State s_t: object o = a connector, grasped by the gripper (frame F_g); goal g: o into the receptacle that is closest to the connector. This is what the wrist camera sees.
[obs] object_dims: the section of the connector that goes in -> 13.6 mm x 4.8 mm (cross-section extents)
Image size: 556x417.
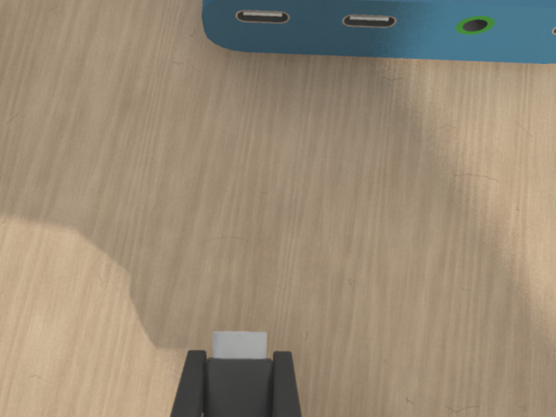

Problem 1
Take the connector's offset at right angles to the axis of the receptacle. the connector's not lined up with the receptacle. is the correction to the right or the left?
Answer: to the right

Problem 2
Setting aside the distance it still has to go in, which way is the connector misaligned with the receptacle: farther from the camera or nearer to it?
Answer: Farther
